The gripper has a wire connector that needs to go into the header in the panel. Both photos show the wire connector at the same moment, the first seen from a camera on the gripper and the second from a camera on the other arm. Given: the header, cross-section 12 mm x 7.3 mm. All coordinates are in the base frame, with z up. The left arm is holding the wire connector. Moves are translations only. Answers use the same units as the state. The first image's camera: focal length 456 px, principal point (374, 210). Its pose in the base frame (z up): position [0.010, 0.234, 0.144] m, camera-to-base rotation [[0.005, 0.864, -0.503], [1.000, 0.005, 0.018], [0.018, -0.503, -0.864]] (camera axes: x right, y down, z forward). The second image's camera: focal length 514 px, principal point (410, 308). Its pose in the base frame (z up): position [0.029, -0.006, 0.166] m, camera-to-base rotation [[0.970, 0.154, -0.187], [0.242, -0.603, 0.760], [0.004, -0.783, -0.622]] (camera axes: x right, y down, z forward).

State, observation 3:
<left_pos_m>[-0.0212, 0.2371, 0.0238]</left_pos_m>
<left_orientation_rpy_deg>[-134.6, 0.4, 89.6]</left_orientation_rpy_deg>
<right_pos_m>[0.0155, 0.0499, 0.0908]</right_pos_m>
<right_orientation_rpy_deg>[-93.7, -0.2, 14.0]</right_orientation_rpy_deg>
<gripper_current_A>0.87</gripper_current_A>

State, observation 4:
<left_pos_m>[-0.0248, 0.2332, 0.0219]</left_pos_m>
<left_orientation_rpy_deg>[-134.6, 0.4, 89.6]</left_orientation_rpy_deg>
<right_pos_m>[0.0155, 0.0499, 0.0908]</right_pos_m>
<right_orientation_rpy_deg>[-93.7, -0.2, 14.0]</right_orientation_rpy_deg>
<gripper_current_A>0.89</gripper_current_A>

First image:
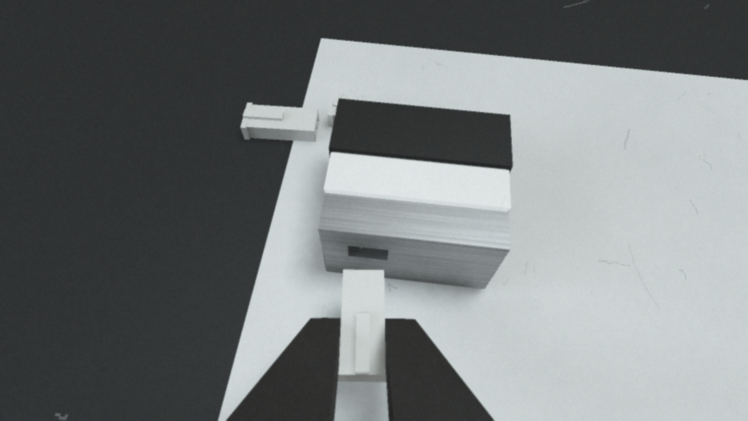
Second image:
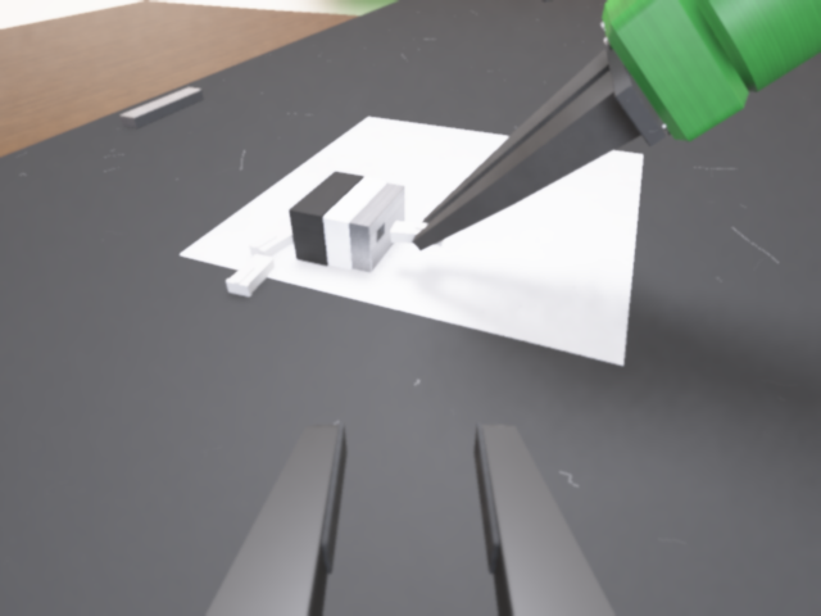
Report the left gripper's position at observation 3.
[-0.0212, 0.2371, 0.0238]
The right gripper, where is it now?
[0.0155, 0.0499, 0.0908]
